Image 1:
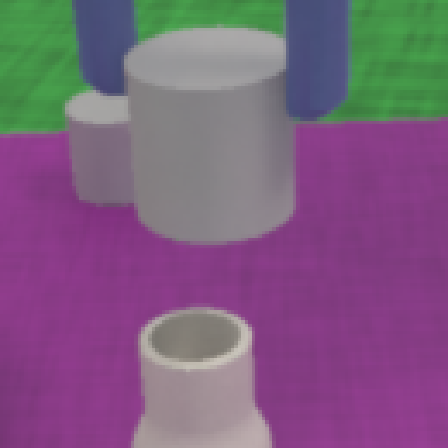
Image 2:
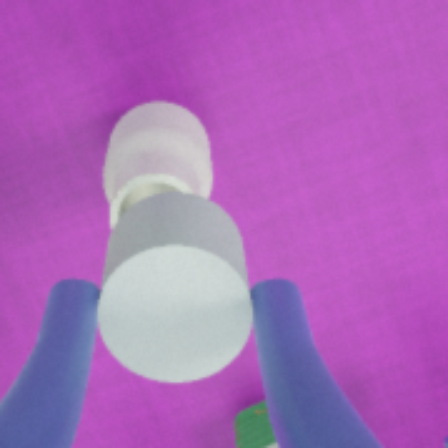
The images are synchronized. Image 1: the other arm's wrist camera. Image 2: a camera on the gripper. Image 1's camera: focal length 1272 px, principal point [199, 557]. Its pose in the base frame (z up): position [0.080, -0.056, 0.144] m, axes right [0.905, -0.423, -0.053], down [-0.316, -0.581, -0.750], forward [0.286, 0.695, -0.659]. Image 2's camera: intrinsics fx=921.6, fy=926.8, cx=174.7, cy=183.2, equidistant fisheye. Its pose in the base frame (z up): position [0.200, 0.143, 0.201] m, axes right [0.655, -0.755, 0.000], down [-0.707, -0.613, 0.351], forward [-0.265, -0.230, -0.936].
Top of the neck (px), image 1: [195, 336]
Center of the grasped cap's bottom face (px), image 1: [216, 207]
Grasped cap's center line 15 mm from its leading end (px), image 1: [211, 105]
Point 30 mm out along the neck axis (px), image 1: [183, 150]
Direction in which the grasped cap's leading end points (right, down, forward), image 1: [0.05, 0.75, 0.66]
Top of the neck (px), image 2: [155, 217]
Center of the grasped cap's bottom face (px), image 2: [175, 254]
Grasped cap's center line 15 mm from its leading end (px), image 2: [175, 296]
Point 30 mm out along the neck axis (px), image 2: [152, 290]
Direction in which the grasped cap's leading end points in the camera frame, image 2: [0.00, -0.35, 0.94]
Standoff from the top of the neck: 21.1 mm
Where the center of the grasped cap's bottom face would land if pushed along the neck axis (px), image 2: [175, 207]
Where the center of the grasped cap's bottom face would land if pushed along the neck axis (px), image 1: [222, 333]
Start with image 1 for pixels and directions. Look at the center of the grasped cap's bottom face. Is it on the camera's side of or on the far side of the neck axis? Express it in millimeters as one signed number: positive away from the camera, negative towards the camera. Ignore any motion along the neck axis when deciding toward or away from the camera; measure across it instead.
+0.3
